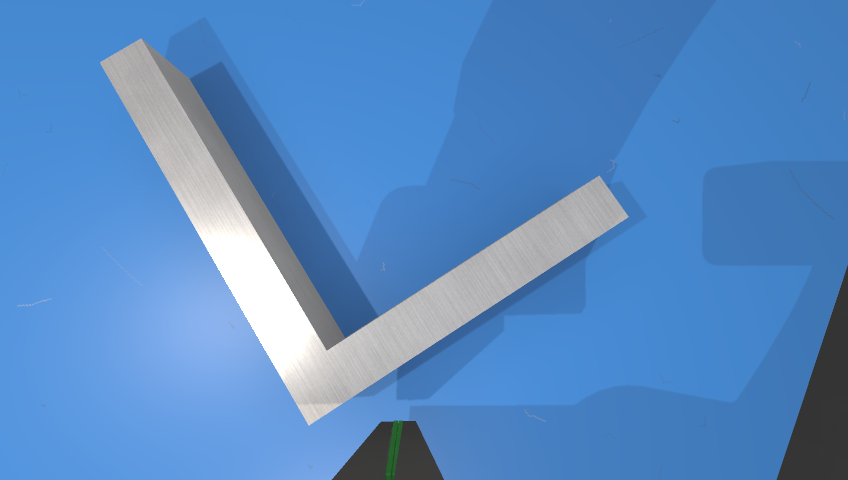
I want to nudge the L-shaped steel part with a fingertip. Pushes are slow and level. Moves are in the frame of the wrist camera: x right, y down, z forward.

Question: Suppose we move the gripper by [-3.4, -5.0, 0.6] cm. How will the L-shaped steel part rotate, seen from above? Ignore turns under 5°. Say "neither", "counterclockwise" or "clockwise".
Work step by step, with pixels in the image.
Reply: The push goes from [398, 431] to [317, 302].
In the image, it goes mostly up.
The center of mass is at [338, 250].
The push's line passes left of the center of mass.
Pushing up, left of the center of mass, turns it clockwise.
Answer: clockwise

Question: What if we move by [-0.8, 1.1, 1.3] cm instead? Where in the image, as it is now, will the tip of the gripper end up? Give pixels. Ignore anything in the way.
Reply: [381, 441]
